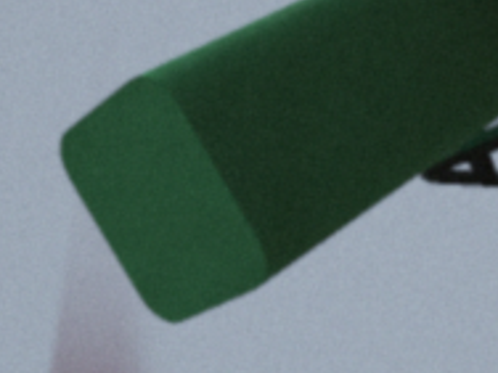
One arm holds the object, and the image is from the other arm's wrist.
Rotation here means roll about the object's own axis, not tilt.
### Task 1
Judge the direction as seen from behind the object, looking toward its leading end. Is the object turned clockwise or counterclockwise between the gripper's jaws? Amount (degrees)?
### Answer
14.5° clockwise
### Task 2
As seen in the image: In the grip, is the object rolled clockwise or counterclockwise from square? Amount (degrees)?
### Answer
14.5° counterclockwise
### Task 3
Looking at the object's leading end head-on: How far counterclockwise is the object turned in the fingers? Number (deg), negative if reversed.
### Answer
14.5
